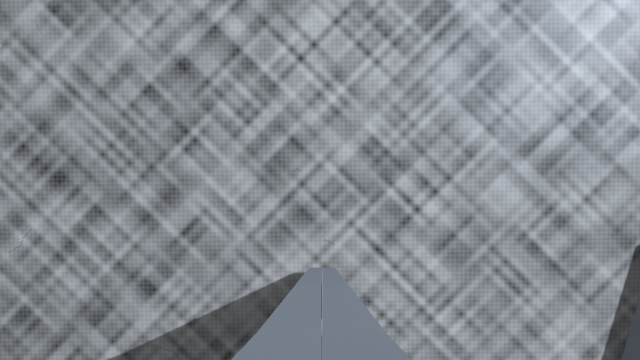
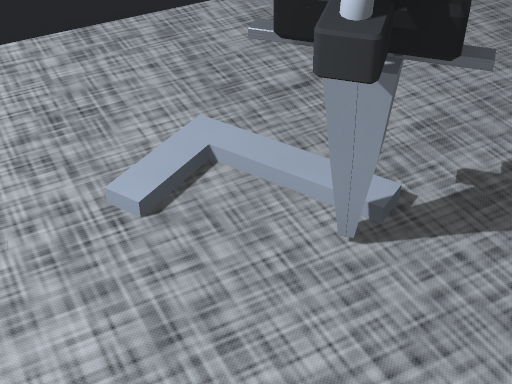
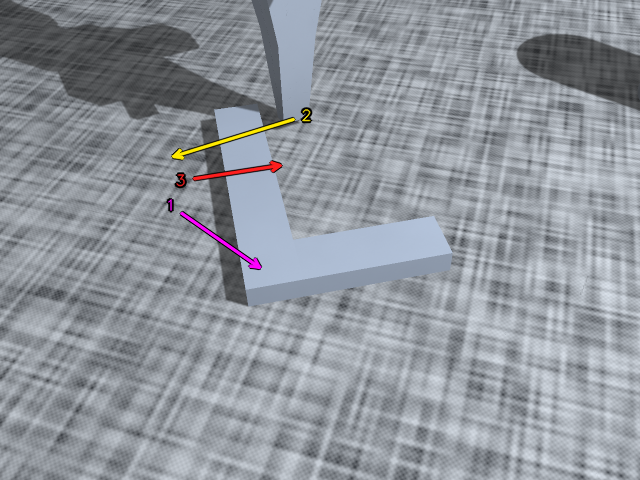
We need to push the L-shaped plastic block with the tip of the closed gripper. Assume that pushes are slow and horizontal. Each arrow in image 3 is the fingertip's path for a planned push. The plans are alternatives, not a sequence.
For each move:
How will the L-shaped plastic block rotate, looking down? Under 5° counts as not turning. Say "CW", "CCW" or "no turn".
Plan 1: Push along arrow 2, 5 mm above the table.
CCW
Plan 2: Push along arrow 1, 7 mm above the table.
CCW
